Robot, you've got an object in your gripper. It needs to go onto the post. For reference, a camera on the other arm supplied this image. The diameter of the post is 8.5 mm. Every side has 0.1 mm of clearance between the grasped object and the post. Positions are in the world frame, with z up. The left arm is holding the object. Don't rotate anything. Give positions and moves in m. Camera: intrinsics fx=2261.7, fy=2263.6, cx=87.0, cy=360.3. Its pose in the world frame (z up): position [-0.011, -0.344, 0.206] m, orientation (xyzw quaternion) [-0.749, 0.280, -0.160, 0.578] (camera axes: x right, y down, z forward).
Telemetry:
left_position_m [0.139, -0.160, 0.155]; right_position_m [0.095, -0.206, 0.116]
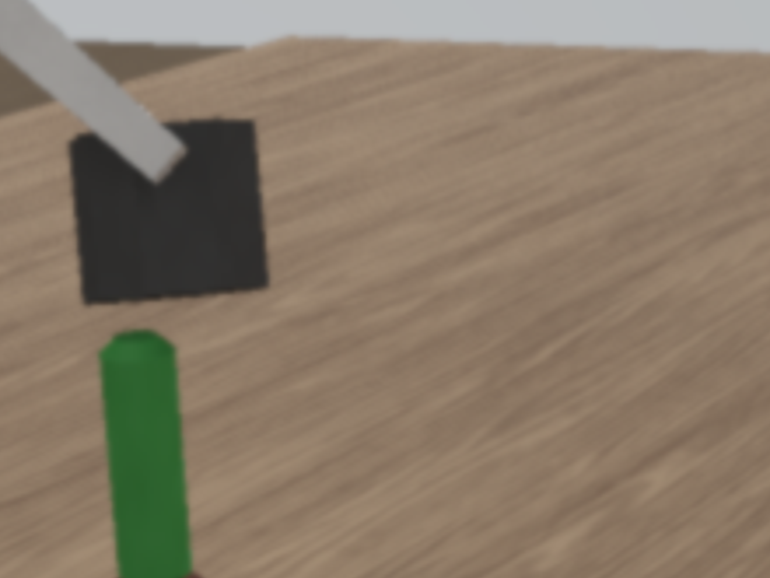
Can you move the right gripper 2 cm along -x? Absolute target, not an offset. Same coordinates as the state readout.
[0.075, -0.206, 0.116]
